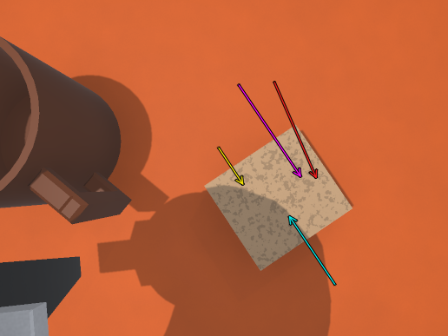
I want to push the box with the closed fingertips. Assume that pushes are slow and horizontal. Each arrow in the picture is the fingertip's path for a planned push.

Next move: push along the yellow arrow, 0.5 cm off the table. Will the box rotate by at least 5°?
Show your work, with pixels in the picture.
The push goes from [218, 147] to [242, 183].
In the picture, it goes mostly down.
The center of mass is at [276, 196].
The push's line passes left of the center of mass.
Pushing down, left of the center of mass, turns it counterclockwise.
Answer: Yes
